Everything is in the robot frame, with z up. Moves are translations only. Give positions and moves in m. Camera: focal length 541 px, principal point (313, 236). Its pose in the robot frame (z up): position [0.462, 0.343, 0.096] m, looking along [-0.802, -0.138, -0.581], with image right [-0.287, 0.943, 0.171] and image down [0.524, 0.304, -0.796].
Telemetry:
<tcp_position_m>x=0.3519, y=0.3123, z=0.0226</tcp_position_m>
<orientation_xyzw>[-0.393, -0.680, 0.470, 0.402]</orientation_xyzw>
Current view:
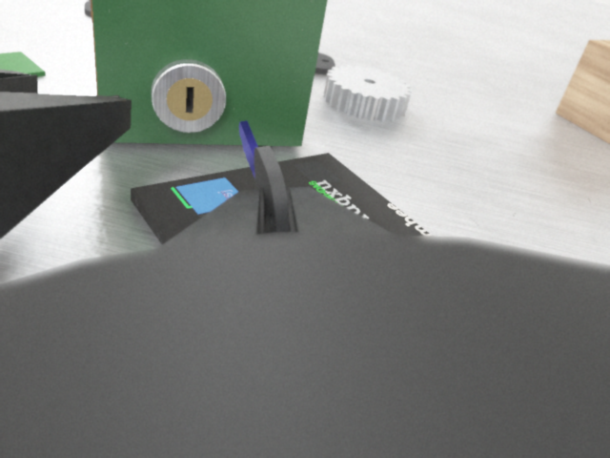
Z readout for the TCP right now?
0.0226
